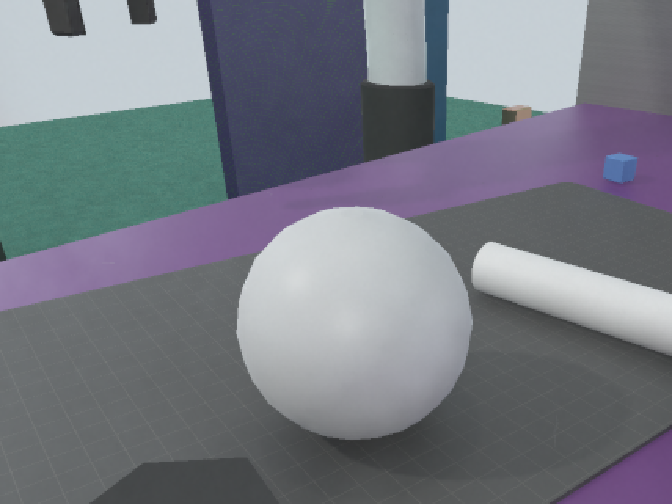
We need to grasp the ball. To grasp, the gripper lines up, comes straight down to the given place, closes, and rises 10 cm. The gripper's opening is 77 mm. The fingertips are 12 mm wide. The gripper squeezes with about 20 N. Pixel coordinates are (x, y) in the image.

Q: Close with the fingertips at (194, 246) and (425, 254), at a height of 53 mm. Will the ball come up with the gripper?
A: No
